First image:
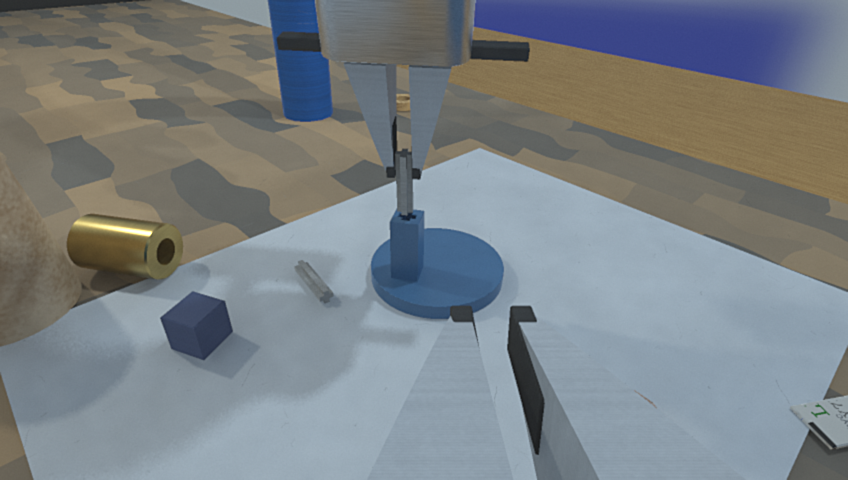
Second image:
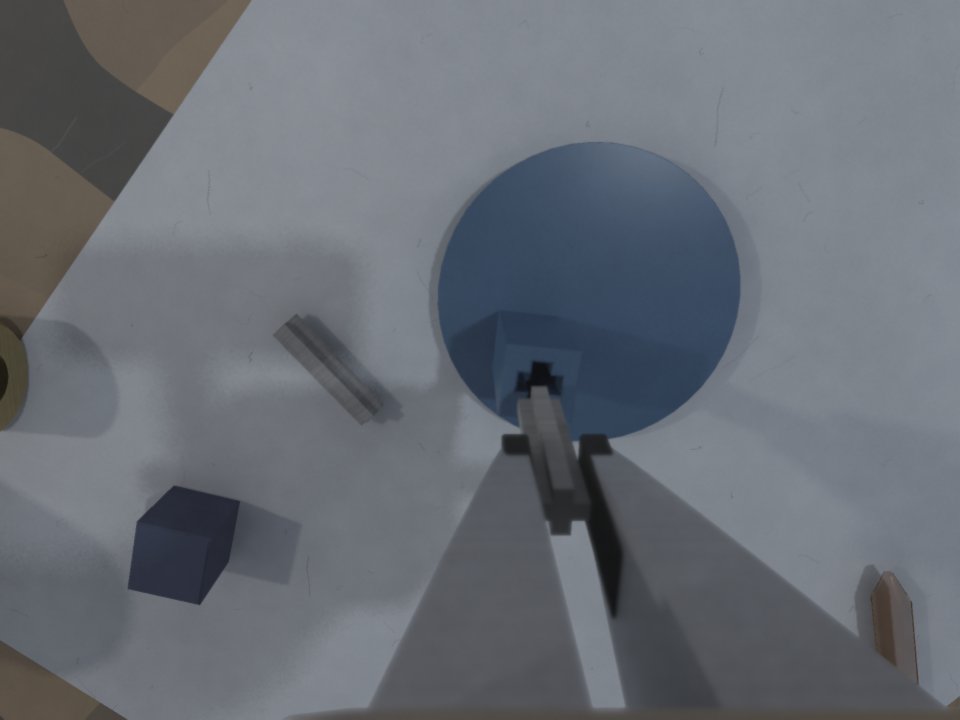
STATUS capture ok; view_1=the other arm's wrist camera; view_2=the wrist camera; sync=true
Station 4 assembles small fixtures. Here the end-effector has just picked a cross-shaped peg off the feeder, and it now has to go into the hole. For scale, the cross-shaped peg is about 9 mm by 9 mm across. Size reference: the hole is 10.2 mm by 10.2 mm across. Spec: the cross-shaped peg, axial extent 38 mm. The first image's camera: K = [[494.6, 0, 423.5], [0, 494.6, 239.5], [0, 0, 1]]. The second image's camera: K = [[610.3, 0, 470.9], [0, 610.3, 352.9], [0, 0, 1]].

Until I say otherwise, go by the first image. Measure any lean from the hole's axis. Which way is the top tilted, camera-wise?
Toward the camera.
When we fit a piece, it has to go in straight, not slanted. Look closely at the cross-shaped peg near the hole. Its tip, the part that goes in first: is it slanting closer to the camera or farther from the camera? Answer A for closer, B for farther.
B
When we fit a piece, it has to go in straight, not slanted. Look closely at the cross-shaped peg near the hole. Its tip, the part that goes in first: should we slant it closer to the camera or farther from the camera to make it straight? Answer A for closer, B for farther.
A
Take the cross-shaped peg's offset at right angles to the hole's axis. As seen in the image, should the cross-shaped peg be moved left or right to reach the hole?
Right
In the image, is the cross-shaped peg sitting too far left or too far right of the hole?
Left
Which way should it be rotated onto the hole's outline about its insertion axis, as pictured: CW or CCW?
CW
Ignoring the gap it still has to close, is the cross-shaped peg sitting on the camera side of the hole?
Yes
